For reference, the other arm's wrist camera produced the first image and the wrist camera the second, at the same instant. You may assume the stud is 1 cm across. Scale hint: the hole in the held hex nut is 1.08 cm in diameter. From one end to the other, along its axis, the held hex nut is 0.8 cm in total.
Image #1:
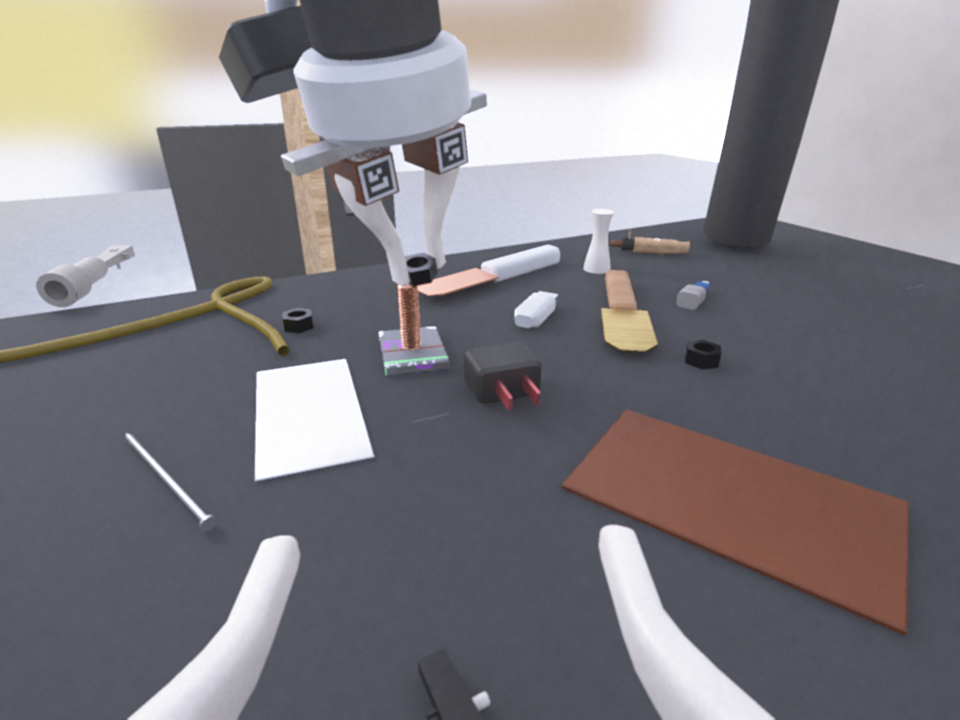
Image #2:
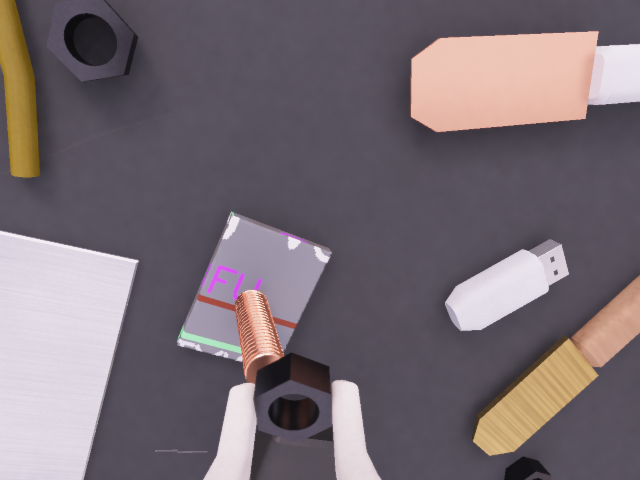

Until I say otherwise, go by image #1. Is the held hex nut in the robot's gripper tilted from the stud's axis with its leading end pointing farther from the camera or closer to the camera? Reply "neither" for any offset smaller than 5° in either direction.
Farther

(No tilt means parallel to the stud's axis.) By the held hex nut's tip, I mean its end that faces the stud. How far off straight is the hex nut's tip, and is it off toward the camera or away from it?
13°, away from the camera

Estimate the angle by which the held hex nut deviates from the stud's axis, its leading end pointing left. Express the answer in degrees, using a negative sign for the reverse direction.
-7

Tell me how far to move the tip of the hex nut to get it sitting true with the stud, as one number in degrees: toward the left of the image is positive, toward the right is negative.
7°

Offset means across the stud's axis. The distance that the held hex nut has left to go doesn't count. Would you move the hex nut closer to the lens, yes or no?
Yes

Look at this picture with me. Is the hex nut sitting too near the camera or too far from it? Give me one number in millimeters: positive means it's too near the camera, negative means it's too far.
-1.6 mm
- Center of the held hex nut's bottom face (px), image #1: x=419, y=277
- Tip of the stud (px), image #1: x=407, y=284
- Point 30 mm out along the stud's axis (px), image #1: x=404, y=223
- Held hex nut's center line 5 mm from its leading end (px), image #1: x=418, y=268
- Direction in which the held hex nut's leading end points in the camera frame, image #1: [0.08, 0.75, 0.65]
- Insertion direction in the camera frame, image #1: [0.00, 0.89, 0.46]
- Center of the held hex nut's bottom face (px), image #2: x=294, y=383
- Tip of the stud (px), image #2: x=266, y=371
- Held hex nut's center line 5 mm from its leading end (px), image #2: x=294, y=399
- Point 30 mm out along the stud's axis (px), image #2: x=289, y=477
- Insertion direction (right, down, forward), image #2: [-0.24, -0.33, 0.91]
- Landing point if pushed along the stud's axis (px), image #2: x=292, y=374
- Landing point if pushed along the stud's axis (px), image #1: x=420, y=283
